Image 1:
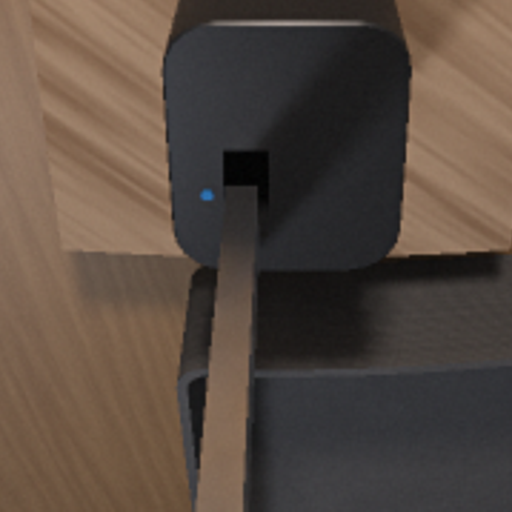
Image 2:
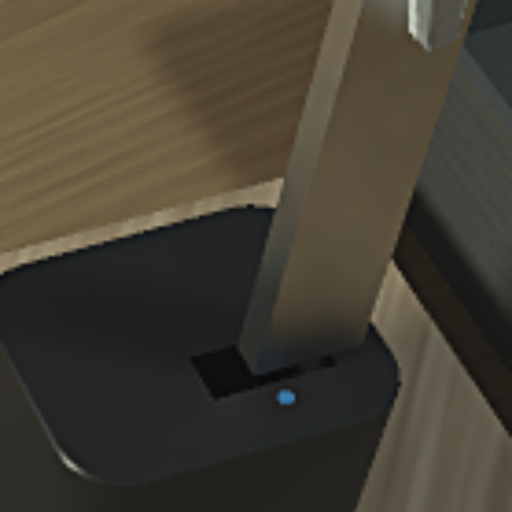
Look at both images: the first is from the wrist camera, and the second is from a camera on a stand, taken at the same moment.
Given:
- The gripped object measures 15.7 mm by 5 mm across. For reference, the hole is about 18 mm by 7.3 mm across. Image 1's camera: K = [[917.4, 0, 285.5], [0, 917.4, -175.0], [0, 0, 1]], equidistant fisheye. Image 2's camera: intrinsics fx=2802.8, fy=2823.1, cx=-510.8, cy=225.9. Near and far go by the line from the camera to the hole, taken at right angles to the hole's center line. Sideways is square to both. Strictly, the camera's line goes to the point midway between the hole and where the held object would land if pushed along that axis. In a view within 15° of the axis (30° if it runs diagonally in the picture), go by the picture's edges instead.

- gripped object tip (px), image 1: (243, 223)
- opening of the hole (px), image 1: (246, 195)
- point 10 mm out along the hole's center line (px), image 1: (244, 232)
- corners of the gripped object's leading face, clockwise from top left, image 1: (226, 185), (257, 185), (258, 258), (229, 258)
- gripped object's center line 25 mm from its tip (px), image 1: (236, 326)
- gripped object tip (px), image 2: (299, 347)
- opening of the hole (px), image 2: (263, 361)
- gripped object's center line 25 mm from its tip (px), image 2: (336, 226)
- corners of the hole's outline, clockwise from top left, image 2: (189, 357), (311, 323), (337, 364), (214, 400)
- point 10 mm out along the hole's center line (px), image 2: (276, 314)
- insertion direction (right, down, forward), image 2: [0.03, 0.64, 0.77]
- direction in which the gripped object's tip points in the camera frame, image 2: [0.03, 0.64, 0.77]
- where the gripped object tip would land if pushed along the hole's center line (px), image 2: (296, 355)
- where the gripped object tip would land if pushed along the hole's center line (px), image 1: (243, 216)
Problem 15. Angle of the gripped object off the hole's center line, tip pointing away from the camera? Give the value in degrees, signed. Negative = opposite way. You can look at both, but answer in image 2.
0
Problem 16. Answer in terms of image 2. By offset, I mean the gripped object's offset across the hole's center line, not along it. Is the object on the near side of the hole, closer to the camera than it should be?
No
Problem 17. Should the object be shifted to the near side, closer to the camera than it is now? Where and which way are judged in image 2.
Yes
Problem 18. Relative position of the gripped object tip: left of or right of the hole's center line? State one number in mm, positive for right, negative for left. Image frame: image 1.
-0.3
